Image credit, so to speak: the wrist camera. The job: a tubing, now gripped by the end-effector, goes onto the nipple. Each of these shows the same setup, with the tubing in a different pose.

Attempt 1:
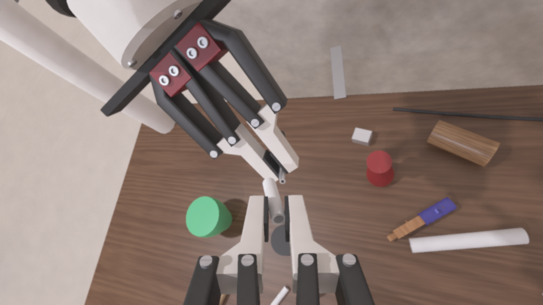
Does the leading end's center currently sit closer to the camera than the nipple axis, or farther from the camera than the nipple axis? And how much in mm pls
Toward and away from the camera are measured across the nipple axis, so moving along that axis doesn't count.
closer, 4.6 mm

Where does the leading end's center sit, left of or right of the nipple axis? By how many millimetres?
left, 7.8 mm

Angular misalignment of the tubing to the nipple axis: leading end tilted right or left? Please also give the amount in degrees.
left, 9°

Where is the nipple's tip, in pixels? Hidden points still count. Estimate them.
x=282, y=181

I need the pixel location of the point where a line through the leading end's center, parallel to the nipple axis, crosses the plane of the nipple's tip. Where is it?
x=269, y=175

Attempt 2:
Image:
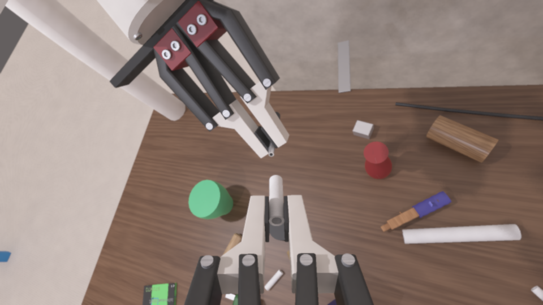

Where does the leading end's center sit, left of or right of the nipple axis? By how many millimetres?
right, 4.3 mm

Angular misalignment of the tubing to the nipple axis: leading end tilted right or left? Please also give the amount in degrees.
left, 4°

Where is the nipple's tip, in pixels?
x=271, y=154

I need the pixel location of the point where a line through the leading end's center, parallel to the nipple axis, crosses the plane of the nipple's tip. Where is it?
x=277, y=155

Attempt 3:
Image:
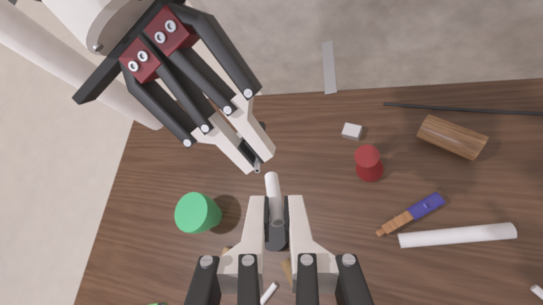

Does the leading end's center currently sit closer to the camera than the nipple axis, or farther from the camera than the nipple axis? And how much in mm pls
closer, 2.5 mm

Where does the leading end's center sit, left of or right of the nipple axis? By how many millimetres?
right, 7.9 mm

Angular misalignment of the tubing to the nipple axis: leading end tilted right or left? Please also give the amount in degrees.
left, 7°

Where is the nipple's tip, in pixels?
x=257, y=170

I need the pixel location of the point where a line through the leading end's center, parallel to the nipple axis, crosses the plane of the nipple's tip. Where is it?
x=271, y=167

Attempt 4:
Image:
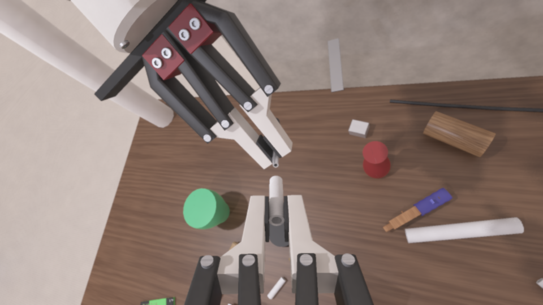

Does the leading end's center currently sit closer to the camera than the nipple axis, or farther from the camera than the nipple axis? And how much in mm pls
farther, 1.8 mm

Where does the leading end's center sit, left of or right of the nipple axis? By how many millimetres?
right, 0.1 mm

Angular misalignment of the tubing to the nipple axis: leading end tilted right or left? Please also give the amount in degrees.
0°

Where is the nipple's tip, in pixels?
x=275, y=165

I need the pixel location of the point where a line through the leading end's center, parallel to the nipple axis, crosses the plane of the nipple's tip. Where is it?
x=275, y=167

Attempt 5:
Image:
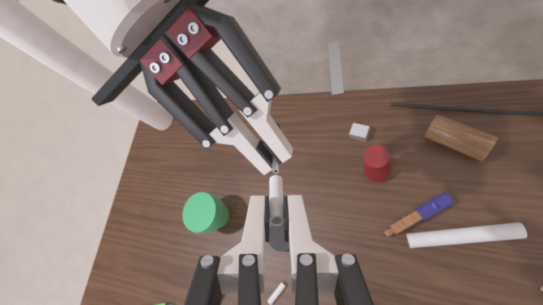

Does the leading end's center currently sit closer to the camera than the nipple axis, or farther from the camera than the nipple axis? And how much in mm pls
0.0 mm

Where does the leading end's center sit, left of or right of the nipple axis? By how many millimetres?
0.0 mm

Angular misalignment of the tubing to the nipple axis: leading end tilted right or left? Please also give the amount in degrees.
0°

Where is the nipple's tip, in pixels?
x=275, y=171

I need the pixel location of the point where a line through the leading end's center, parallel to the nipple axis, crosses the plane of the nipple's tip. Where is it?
x=275, y=171

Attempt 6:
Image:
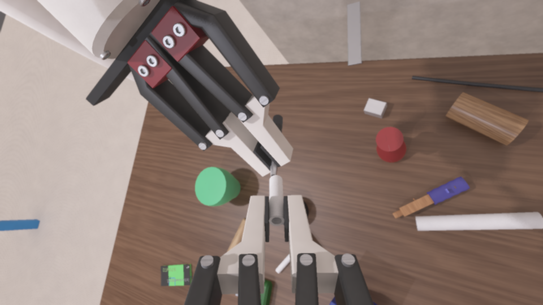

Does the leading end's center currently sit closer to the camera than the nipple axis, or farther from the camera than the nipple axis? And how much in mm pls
closer, 0.1 mm

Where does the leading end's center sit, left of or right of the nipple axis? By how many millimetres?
right, 1.6 mm

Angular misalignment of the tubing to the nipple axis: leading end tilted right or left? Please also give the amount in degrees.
left, 3°

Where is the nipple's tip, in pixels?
x=273, y=175

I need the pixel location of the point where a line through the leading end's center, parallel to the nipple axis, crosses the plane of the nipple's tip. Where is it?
x=276, y=176
